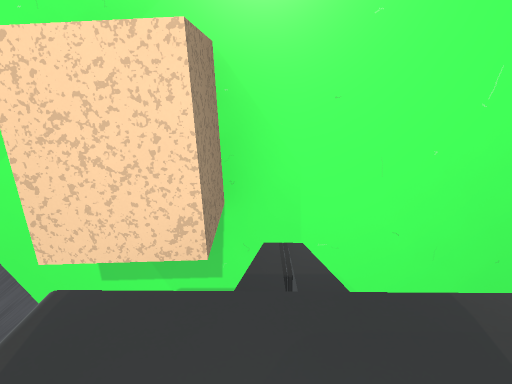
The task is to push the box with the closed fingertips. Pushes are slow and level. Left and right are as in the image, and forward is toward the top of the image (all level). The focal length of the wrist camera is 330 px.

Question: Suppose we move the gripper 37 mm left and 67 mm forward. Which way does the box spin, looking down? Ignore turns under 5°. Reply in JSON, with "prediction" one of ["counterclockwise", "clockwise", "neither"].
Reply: {"prediction": "counterclockwise"}

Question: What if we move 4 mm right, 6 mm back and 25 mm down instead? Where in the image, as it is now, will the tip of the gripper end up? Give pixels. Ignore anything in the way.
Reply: (287, 237)

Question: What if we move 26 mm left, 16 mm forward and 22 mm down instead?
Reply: (227, 198)

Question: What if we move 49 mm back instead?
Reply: (280, 339)
